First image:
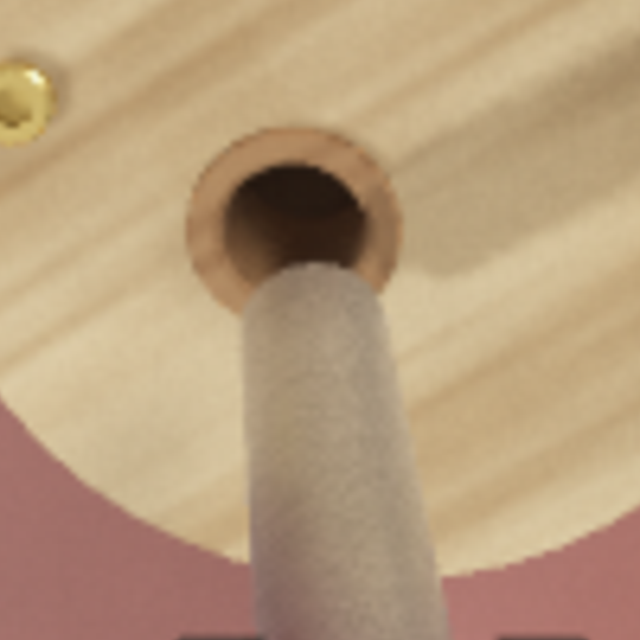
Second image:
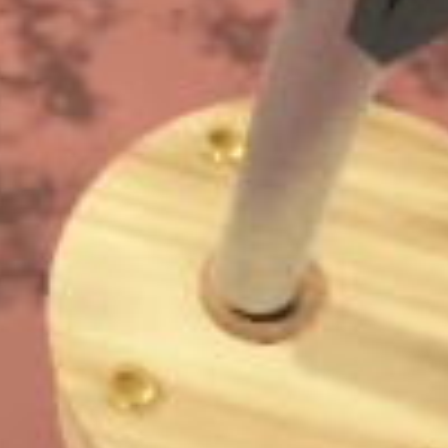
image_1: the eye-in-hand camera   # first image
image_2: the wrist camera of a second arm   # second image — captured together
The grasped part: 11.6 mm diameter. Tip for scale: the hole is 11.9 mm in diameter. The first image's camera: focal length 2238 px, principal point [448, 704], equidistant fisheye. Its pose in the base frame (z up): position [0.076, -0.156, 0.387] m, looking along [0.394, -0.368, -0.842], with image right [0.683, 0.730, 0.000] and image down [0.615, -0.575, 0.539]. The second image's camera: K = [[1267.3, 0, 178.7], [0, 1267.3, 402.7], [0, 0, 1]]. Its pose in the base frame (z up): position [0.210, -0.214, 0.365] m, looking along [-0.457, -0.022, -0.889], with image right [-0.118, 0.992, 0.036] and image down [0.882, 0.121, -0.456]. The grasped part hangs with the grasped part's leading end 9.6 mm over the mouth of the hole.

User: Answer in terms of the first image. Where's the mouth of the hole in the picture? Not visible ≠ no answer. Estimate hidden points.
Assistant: [293, 235]
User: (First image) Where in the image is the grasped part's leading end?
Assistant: [313, 332]
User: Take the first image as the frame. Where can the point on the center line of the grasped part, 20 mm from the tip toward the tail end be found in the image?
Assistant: [327, 443]
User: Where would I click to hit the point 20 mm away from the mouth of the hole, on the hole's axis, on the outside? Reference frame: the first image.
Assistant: [276, 331]
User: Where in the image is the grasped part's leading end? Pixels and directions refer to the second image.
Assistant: [254, 273]
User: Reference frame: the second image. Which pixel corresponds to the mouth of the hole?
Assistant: [263, 284]
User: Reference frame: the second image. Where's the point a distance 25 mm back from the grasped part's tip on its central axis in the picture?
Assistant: [290, 166]
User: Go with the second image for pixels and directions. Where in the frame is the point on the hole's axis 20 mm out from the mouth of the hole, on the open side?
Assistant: [278, 197]
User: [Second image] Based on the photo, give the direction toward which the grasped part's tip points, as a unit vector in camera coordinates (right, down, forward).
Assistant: [-0.10, 0.39, 0.92]
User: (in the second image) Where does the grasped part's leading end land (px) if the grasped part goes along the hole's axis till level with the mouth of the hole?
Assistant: [248, 312]
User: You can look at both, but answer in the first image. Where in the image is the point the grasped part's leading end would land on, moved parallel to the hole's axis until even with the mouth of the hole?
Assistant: [320, 286]
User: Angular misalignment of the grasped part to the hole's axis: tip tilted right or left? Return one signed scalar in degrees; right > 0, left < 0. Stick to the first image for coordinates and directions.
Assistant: -6
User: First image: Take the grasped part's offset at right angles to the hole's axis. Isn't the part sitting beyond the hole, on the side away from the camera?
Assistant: Yes
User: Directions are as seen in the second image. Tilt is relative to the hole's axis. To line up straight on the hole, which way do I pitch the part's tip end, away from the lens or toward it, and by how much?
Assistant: Toward the lens, 4°
